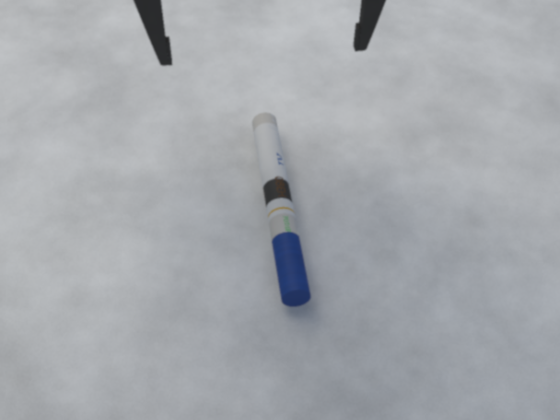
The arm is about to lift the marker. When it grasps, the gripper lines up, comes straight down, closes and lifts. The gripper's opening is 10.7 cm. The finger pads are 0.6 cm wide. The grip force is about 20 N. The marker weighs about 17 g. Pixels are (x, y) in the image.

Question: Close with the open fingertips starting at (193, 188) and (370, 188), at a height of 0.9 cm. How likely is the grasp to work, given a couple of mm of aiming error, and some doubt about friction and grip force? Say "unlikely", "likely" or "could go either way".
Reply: could go either way
